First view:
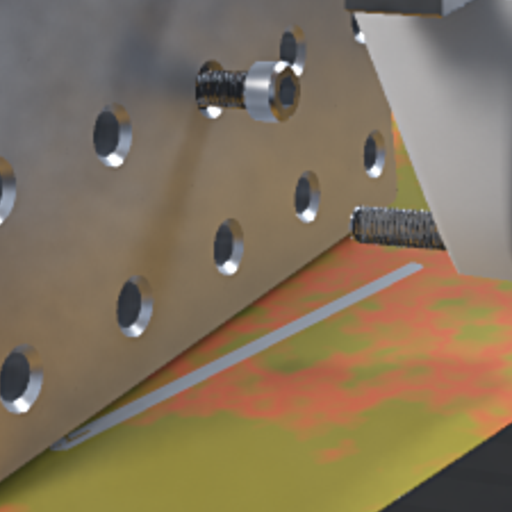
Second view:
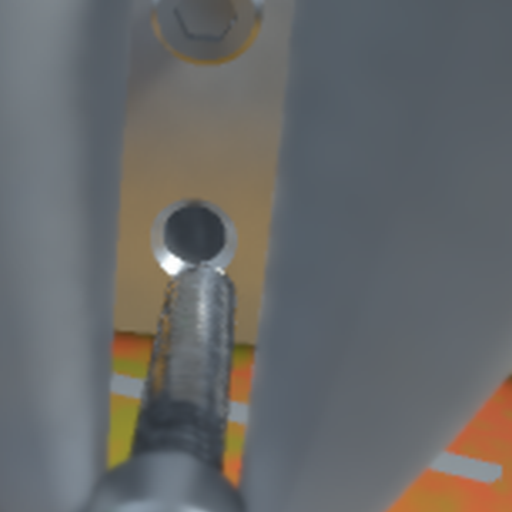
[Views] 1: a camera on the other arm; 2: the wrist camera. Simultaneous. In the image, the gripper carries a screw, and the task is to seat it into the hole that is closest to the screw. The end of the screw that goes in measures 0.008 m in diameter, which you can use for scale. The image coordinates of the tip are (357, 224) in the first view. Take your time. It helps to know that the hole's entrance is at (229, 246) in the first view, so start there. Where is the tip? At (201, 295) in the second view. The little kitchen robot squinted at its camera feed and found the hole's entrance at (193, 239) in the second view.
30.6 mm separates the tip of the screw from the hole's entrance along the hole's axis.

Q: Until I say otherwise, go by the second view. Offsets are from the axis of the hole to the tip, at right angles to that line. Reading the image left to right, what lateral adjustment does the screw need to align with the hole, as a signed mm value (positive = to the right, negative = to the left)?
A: -2 mm
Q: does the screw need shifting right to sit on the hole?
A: no
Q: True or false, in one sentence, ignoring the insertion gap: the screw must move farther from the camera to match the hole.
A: True, it must move farther from the camera.
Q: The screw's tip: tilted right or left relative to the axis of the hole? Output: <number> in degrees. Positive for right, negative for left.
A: 0
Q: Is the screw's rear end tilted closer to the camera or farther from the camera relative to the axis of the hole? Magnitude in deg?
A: 0°
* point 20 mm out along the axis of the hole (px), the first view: (310, 253)
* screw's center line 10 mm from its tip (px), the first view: (401, 227)
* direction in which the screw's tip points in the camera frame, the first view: [-0.90, -0.04, 0.43]
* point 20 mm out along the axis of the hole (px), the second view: (181, 302)
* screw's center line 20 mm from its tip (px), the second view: (187, 389)
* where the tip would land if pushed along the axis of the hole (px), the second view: (216, 198)
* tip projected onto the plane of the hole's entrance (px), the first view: (232, 214)
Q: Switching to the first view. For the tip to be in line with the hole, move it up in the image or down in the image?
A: down
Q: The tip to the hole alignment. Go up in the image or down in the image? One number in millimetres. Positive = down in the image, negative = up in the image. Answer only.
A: 7
